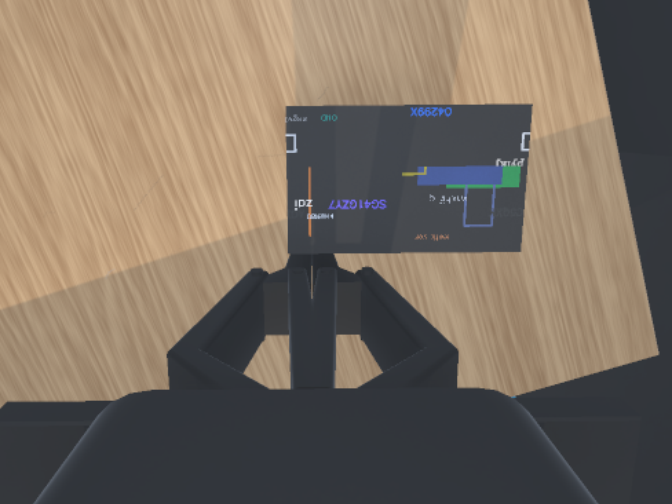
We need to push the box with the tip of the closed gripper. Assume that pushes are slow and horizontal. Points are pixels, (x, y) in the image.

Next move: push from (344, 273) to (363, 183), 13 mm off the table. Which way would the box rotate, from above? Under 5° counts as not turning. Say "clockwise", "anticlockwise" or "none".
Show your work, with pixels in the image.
In the image, it goes mostly up.
The center of mass is at (380, 165). Projected to the push's height, it's at (369, 158).
The push's line passes through the center of mass.
Pushing up, through the center of mass, slides it with almost no turn.
Answer: none
